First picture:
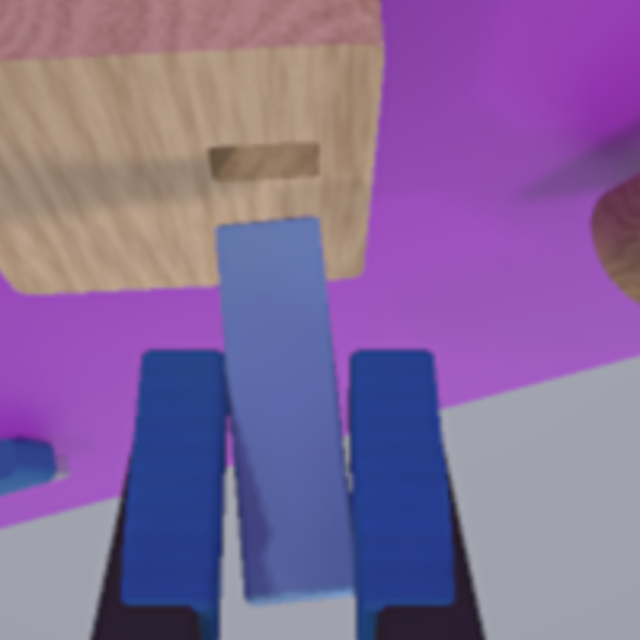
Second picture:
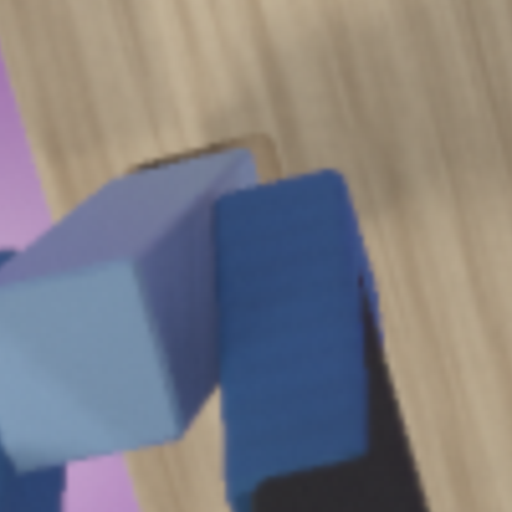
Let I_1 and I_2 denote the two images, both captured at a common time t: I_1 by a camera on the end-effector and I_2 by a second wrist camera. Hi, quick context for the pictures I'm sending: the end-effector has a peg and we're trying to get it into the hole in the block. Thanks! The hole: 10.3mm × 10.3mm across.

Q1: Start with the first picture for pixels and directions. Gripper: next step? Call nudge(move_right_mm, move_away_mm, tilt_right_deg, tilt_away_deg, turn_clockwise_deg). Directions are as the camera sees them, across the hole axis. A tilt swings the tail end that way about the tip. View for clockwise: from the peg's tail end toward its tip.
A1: nudge(0.0, -0.7, -3, 0, -1)
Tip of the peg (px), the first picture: (267, 233)
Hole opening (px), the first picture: (264, 162)
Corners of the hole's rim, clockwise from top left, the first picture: (205, 147), (320, 141), (320, 177), (213, 182)
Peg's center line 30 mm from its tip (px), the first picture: (301, 589)
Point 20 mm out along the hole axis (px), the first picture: (273, 383)
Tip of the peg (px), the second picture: (197, 235)
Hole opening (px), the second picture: (215, 227)
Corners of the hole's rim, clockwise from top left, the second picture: (116, 170), (271, 128), (314, 284), (161, 322)
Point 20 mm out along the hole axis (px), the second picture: (164, 295)
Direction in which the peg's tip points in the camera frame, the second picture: [0.22, -0.27, 0.94]
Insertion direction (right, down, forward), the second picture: [0.17, -0.25, 0.95]
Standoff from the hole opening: 6.5 mm
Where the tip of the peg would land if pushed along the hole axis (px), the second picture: (212, 215)
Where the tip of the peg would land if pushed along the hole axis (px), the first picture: (264, 165)
